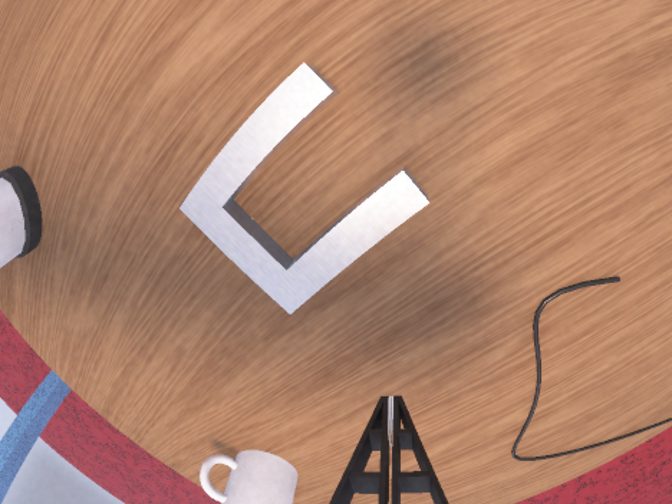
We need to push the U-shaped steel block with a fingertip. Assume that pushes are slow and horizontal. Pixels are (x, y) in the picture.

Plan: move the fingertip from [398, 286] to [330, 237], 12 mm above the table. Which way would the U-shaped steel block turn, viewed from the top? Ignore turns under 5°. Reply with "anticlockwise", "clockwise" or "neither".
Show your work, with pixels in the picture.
In the picture, it goes mostly left.
The center of mass is at [284, 207].
The push's line passes through the center of mass.
Pushing left, through the center of mass, slides it with almost no turn.
Answer: neither
